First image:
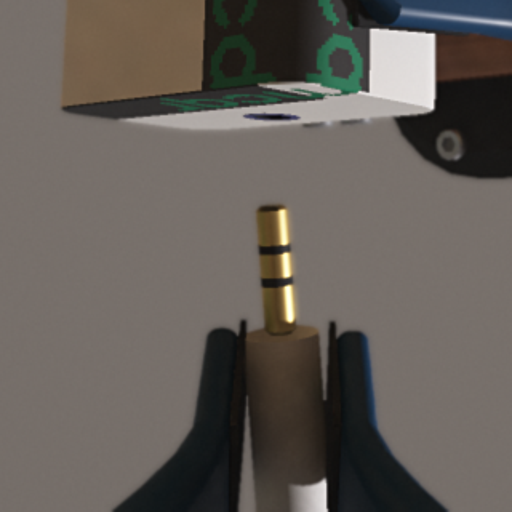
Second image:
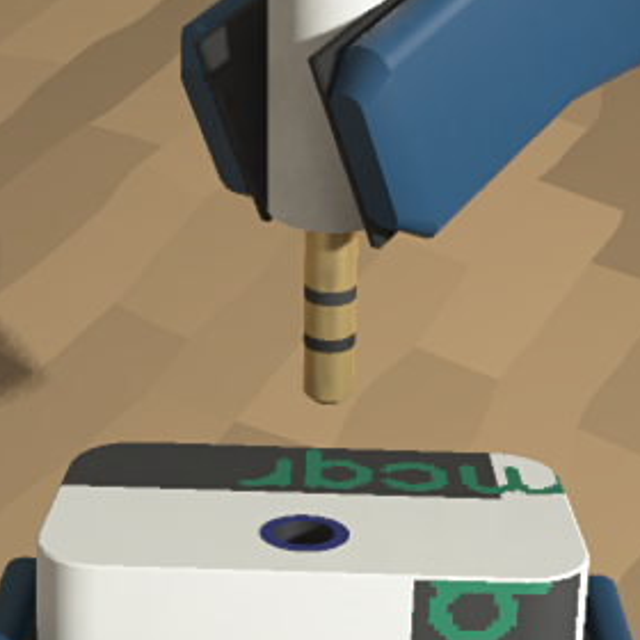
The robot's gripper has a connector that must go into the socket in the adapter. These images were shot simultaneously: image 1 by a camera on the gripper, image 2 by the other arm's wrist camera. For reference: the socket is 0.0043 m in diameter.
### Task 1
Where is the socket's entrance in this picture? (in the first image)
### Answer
x=271, y=116
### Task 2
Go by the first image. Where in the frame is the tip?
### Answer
x=271, y=204
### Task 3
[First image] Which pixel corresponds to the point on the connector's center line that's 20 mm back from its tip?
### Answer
x=284, y=388
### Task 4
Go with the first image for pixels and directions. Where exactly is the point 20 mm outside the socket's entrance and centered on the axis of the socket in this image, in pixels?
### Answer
x=266, y=299
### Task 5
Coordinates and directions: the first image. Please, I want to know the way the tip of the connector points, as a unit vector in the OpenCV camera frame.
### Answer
[-0.07, -1.00, -0.01]
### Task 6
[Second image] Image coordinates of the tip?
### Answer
x=328, y=396
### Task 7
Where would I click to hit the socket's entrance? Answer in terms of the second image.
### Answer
x=304, y=533
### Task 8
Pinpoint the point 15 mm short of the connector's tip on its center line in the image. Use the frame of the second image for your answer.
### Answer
x=331, y=194
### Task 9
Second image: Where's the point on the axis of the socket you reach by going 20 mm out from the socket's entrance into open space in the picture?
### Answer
x=314, y=256
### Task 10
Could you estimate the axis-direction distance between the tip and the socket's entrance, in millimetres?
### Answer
10
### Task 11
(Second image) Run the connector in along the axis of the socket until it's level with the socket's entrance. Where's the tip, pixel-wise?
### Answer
x=323, y=528
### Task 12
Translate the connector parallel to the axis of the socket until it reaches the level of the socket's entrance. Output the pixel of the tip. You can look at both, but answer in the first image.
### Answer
x=273, y=115
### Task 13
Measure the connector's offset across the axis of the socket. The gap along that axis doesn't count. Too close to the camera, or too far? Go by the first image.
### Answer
Too close.
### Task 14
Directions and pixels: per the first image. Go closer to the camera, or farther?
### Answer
Farther.
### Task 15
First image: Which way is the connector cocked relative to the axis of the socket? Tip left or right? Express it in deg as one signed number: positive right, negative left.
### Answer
-6
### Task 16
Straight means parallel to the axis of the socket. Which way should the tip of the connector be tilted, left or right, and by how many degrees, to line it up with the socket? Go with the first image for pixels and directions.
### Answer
Right, 6 degrees
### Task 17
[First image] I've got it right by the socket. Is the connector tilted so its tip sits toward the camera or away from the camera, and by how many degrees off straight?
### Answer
Tip toward the camera, 8°
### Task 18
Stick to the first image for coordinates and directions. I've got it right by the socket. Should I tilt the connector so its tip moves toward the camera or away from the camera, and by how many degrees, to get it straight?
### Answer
Tip away from the camera, 8°
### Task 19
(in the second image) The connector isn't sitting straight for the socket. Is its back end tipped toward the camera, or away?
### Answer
Toward
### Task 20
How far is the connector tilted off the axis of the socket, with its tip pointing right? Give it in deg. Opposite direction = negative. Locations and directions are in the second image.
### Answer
1
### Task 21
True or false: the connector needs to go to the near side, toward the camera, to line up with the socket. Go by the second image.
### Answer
True
